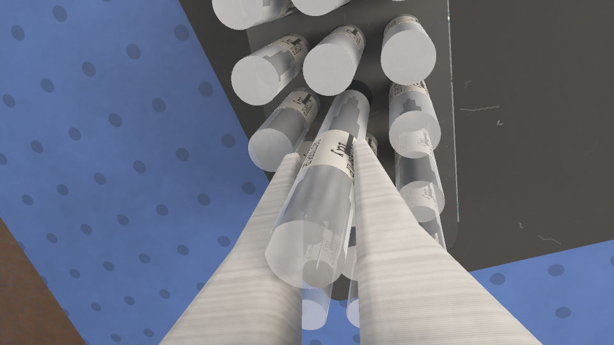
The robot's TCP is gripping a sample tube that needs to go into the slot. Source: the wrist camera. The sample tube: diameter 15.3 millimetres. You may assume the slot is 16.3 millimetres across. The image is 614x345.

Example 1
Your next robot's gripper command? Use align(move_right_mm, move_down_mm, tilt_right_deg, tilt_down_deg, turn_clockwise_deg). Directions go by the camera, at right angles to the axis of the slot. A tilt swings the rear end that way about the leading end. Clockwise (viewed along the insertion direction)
align(0.0, -0.1, 0, 0, 0)
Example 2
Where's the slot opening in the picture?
x=353, y=98
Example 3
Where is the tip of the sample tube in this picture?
x=350, y=107
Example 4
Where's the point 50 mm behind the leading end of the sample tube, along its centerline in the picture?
x=336, y=152
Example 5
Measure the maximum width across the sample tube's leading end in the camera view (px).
34 px
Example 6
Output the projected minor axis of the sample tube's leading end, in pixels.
33 px
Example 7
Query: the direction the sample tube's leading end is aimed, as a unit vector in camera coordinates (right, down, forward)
[0.18, -0.41, 0.90]
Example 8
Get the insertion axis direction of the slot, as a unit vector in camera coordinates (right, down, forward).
[0.18, -0.41, 0.90]
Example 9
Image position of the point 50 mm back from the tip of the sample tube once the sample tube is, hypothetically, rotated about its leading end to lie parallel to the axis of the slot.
x=336, y=152
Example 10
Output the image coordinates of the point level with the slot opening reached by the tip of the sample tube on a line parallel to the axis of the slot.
x=353, y=98
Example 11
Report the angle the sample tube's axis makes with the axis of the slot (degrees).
0°
